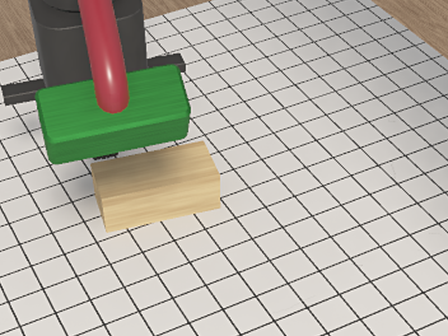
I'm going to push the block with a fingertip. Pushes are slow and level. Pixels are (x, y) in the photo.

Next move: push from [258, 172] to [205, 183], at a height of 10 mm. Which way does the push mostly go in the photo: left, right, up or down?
left

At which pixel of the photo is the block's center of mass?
[155, 185]

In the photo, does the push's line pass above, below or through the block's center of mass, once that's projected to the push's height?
Through it

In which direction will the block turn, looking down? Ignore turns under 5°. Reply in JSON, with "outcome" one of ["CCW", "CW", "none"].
{"outcome": "none"}
